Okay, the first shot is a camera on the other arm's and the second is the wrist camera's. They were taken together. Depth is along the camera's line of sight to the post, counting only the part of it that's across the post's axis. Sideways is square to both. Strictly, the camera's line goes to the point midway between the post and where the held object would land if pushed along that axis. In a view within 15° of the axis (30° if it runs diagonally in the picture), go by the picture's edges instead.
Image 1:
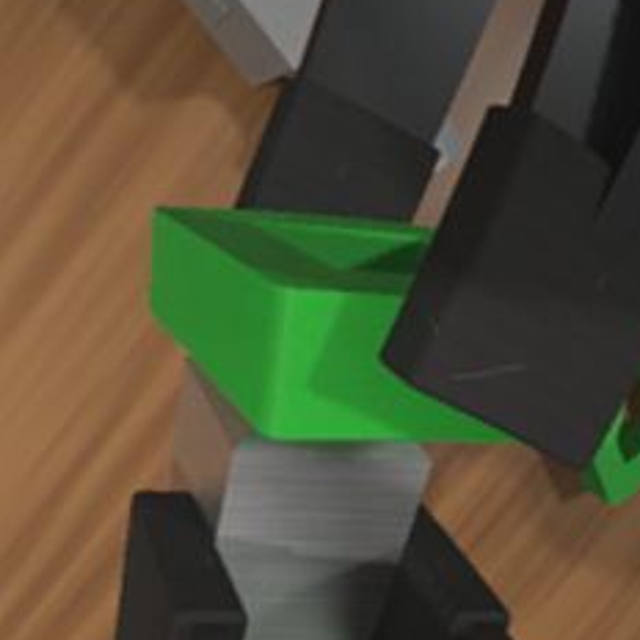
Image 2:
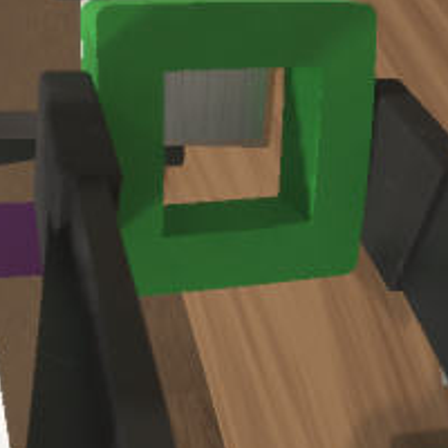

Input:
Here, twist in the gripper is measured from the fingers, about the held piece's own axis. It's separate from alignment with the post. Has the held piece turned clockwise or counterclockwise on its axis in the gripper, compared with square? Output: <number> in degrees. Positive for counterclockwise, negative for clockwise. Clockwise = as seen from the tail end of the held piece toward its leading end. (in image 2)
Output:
3
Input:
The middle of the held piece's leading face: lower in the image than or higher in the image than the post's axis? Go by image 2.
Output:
lower
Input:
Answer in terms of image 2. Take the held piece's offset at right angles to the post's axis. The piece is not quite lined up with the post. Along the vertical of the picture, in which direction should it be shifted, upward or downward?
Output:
Upward
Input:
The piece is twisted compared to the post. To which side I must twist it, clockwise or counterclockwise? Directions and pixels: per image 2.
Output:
Clockwise
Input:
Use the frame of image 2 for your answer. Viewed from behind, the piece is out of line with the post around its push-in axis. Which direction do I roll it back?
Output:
Clockwise
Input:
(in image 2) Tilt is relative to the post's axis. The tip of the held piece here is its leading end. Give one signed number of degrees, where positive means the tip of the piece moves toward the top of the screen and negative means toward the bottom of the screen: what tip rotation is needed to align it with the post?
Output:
2
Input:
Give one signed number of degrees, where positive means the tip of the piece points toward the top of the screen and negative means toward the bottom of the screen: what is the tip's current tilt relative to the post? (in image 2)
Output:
-2
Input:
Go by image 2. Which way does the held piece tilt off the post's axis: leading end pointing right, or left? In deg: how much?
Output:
left, 6°
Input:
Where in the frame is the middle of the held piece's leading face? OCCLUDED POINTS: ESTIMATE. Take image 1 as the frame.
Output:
(368, 365)
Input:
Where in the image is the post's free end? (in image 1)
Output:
(306, 388)
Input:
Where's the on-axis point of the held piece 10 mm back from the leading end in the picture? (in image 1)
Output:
(381, 278)
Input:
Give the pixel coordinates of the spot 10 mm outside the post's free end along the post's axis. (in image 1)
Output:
(323, 304)
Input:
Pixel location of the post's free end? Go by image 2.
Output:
(212, 81)
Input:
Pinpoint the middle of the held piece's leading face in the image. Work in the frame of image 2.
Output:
(214, 129)
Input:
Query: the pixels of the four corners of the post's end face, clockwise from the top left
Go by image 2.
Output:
(157, 20), (271, 26), (262, 139), (152, 136)
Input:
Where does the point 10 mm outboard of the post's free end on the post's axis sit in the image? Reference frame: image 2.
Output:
(227, 95)
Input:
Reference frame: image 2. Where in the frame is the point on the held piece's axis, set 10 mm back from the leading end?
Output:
(236, 146)
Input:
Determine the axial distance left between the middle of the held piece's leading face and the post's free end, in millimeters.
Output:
3 mm
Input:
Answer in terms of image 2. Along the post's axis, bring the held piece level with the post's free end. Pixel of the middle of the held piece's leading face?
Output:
(209, 124)
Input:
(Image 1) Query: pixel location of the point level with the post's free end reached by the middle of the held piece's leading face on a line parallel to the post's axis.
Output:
(362, 392)
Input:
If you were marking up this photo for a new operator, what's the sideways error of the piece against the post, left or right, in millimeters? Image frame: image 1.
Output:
Right, 6 mm
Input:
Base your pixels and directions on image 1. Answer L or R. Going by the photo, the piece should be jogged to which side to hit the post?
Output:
L
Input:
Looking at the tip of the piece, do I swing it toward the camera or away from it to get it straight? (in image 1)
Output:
Away
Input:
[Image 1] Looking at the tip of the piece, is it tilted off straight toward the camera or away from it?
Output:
Toward
